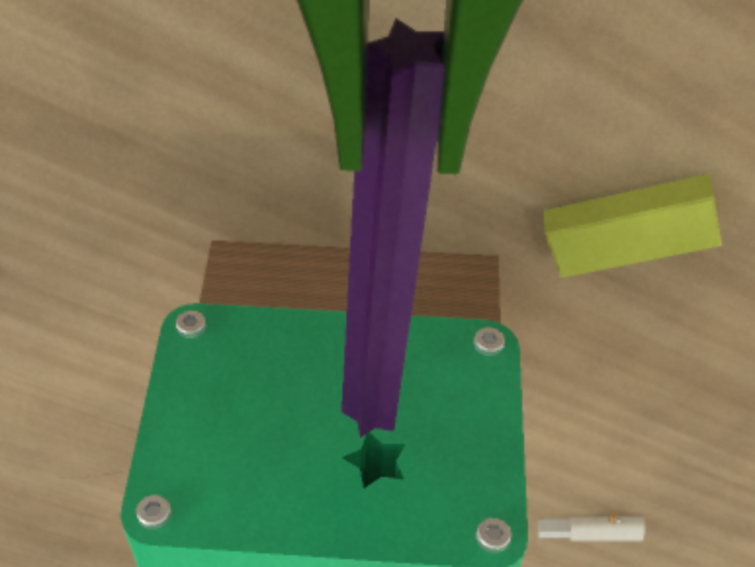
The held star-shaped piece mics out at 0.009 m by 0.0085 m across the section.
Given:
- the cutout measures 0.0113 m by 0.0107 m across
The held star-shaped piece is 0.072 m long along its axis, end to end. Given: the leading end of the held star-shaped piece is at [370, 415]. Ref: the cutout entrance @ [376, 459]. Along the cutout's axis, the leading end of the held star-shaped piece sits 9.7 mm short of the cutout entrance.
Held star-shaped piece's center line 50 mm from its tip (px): [392, 200]
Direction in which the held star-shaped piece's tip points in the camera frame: [-0.01, 0.55, 0.84]
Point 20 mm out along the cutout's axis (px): [381, 391]
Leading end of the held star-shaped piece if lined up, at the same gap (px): [378, 428]
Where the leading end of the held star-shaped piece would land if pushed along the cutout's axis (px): [369, 446]

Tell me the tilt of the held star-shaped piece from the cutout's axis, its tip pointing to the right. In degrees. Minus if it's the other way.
-1.3

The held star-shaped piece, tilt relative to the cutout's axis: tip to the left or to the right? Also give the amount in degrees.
Left, 1.3 deg

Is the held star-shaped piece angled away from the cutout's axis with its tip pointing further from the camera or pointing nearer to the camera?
Further

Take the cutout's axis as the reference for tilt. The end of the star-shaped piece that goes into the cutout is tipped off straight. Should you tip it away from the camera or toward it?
toward

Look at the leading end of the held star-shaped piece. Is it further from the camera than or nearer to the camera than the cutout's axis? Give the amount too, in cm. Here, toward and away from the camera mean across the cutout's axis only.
Further, 0.24 cm
